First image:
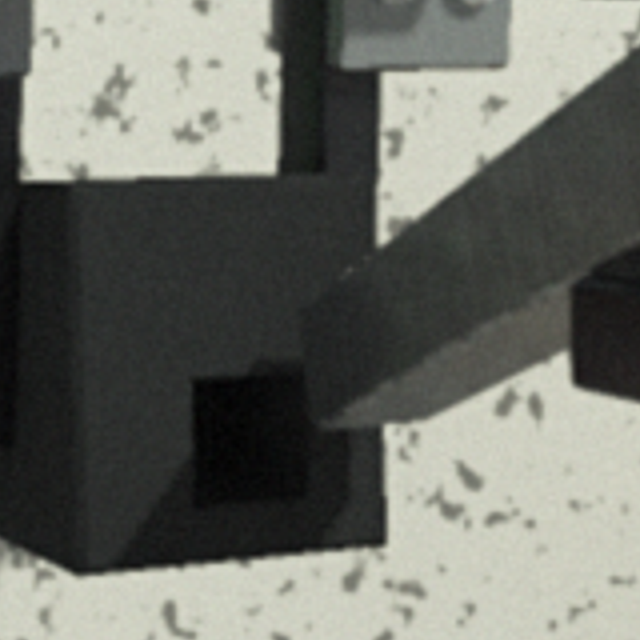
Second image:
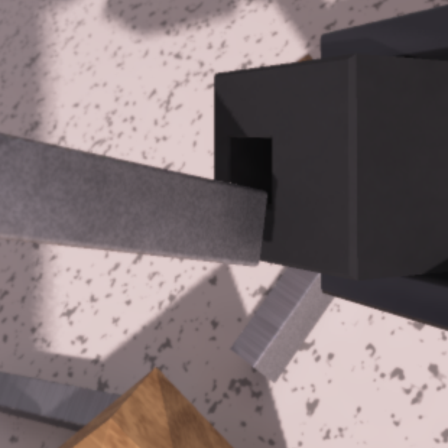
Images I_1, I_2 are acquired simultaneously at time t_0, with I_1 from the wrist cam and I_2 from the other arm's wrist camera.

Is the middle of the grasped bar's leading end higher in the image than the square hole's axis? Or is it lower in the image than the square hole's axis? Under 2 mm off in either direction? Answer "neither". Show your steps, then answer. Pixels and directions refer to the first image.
Tip at (363, 364), square hole at (251, 439)
Gap along the axis ≈ 7.2 mm
Pushed straight in, it lands at (323, 356)
Its miss has a component of 96.4 px toward the top of the picture
Scale that way ≈ 12.13 px/mm
Offset = 96.4 / 12.13 = 7.9 mm
=> Higher

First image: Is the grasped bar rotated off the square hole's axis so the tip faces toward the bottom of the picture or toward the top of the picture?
Down

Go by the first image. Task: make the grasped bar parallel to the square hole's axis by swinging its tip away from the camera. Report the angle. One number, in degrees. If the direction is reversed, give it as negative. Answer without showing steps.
-14

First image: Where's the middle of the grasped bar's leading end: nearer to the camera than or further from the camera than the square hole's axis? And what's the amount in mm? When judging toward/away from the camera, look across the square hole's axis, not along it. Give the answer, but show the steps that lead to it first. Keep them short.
The first image: tip at (363, 364), square hole at (251, 439)
The second image: tip at (233, 225), square hole at (248, 172)
Let g be the gap along the axis, d the offset away from the first image's camera, and s the offset downward in the first image
s ≈ -7.9 mm
In the first image it looks 7.3 mm out along the axis: 0.43 g + 0.9 d + 0.04 s = 7.3
In the second image it looks 2.2 mm out along the axis: 0.81 g + 0.17 d + 0.56 s = 2.2
Solving: g = 7.1 mm, d = 5.1 mm
=> 5.1 mm further
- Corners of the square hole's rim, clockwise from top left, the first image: (192, 380), (305, 372), (310, 497), (196, 507)
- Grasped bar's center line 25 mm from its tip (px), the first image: (465, 300)
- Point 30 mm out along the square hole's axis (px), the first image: (431, 488)
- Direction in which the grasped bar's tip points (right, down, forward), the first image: [-0.17, 0.33, 0.93]
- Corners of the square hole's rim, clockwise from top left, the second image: (228, 137), (270, 136), (270, 210), (228, 205)
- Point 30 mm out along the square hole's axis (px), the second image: (58, 174)
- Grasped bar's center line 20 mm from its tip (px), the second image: (127, 208)
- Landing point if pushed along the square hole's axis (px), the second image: (276, 223)

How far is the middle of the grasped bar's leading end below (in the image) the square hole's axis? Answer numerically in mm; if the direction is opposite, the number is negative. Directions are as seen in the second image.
7.3

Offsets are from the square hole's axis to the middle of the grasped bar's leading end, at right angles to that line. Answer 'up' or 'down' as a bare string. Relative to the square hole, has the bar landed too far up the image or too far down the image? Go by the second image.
down

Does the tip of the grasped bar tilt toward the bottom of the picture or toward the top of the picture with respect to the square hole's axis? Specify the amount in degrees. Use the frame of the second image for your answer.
8° down

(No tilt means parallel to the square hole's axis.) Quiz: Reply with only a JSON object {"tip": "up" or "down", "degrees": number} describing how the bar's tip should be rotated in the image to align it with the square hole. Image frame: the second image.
{"tip": "up", "degrees": 8}
